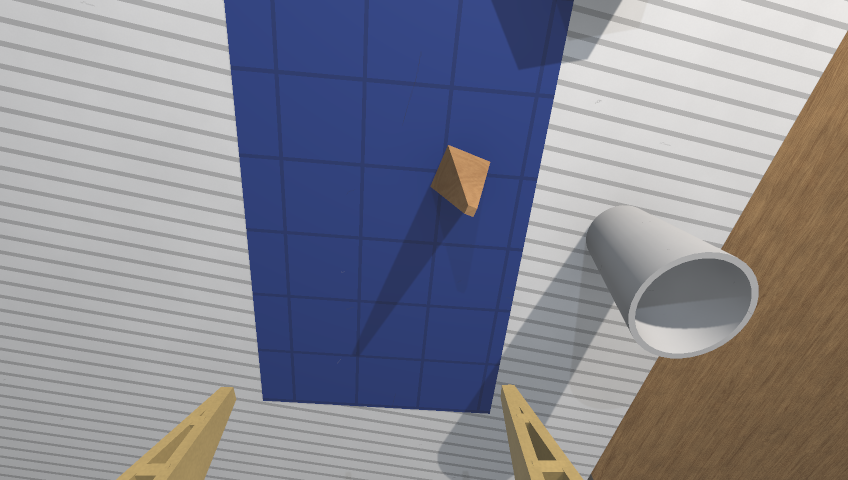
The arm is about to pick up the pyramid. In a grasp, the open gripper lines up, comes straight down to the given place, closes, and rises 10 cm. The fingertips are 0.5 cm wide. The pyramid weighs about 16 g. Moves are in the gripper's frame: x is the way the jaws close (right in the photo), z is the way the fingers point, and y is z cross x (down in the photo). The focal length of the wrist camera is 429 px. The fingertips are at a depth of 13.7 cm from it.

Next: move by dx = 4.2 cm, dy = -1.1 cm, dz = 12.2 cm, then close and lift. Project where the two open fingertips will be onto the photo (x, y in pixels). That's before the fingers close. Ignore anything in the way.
(389, 217) and (539, 216)

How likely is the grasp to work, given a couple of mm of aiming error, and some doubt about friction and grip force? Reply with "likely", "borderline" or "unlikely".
unlikely

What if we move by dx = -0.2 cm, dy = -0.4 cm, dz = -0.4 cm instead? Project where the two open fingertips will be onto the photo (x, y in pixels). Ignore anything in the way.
(219, 393) and (496, 391)

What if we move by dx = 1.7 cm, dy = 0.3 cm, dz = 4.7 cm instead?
(321, 314) and (522, 312)

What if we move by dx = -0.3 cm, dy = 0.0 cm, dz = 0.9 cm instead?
(236, 373) and (487, 371)

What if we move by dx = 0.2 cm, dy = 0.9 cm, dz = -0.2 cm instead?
(244, 419) and (507, 417)
